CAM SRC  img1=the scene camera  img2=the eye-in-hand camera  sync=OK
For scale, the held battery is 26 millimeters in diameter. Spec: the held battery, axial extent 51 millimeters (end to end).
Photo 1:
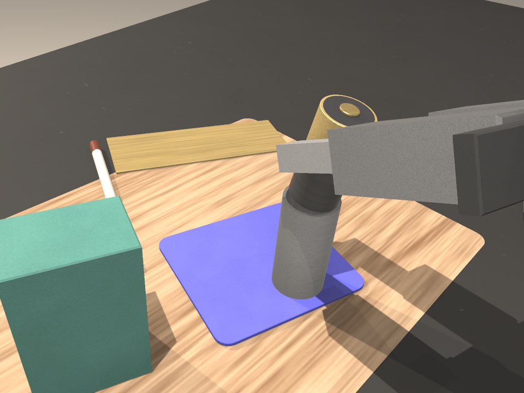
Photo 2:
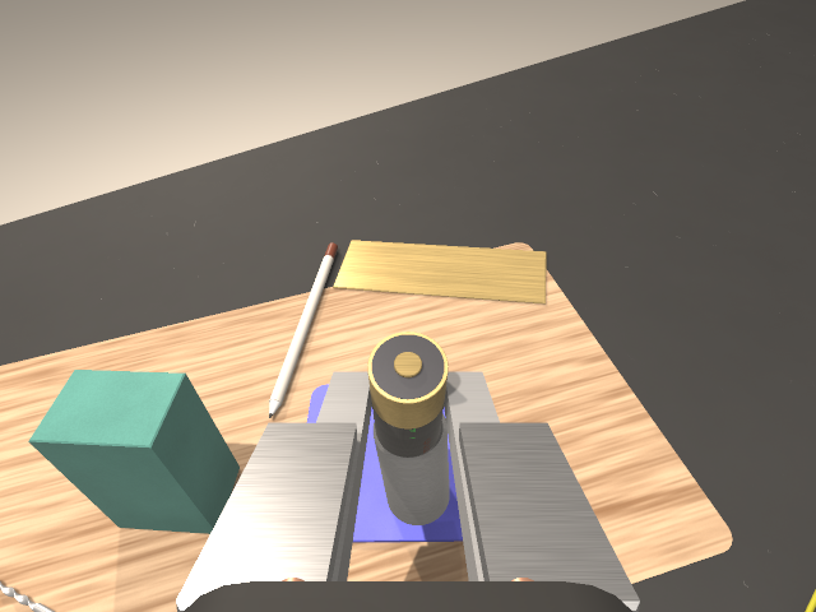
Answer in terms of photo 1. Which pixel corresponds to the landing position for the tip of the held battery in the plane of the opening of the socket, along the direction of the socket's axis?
(312, 199)
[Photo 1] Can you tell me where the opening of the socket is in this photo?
(312, 198)
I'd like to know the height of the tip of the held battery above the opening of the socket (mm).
3.4
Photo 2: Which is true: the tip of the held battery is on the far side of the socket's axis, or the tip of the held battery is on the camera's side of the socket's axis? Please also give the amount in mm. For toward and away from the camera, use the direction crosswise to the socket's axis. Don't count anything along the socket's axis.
1.1 mm to the camera's side
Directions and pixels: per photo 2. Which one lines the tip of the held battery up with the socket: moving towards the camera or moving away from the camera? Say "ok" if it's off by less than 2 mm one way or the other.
ok
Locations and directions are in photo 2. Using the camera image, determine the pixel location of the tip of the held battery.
(408, 425)
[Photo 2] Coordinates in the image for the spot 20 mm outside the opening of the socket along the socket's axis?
(406, 398)
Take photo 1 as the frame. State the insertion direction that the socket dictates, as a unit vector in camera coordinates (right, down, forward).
[-0.08, 0.80, 0.59]
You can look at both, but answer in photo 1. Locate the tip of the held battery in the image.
(313, 194)
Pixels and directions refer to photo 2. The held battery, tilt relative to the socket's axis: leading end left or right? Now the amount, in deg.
2.8 degrees left
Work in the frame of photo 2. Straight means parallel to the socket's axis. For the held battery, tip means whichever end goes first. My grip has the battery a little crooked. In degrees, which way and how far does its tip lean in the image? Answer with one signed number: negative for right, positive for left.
2.8°
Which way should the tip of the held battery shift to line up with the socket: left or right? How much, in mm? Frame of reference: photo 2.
0.6 mm right
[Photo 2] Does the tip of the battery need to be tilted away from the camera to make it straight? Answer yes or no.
no
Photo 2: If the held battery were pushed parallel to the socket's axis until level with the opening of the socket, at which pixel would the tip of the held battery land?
(408, 430)
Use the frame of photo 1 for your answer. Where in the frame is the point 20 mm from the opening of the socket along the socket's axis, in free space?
(318, 164)
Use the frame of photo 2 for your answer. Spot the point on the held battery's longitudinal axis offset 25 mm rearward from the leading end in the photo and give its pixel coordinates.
(408, 398)
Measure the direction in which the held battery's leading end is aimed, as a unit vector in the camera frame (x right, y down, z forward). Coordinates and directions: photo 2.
[0.00, 0.56, 0.83]
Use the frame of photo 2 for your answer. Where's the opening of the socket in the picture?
(409, 427)
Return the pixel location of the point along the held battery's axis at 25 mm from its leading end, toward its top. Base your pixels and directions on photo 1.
(330, 155)
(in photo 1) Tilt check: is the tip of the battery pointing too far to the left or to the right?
left
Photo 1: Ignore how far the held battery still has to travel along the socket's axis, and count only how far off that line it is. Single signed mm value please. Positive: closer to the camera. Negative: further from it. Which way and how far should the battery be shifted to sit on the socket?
-1.2
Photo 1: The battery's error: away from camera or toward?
Toward the camera.
